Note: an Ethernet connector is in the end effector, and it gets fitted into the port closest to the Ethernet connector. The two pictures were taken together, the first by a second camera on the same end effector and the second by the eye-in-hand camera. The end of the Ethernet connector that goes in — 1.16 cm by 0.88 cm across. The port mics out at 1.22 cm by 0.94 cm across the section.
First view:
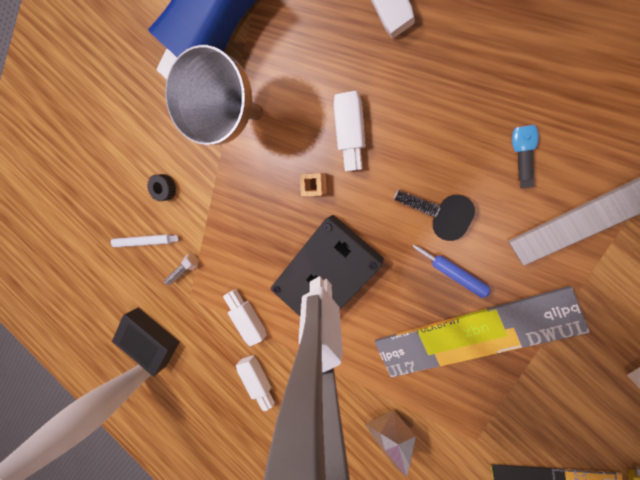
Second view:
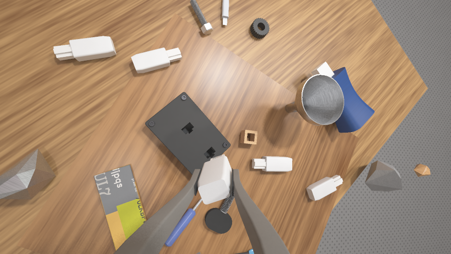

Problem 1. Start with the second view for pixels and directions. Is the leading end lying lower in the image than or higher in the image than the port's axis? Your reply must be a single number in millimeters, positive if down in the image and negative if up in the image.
1.9
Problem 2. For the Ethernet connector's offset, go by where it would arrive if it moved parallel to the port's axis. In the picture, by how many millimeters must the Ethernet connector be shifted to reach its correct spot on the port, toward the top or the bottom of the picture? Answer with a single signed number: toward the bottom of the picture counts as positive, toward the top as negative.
-1.9 mm
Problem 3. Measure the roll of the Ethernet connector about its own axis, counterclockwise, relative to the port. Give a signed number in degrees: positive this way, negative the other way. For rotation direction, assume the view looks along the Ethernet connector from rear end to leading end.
-21
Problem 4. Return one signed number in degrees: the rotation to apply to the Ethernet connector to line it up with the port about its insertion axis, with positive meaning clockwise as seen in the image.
-21
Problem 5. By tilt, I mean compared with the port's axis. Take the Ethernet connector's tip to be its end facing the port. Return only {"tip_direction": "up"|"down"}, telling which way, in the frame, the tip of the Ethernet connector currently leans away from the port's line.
{"tip_direction": "up"}
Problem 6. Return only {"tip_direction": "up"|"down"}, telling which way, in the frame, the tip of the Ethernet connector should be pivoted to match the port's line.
{"tip_direction": "down"}
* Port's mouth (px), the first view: (342, 249)
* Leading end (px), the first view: (320, 286)
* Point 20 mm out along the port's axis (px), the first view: (335, 256)
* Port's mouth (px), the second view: (209, 152)
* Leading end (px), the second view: (218, 159)
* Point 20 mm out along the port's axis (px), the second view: (213, 153)
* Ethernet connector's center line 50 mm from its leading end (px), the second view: (214, 190)
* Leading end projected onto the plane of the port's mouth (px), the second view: (205, 154)
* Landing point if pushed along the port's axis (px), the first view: (345, 254)
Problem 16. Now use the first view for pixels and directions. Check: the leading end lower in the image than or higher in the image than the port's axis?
Lower
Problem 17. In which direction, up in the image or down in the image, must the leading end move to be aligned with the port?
Up
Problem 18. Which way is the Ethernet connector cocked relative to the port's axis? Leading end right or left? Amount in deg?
Left, 17 degrees
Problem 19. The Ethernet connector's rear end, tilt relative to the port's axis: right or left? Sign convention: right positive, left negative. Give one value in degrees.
17
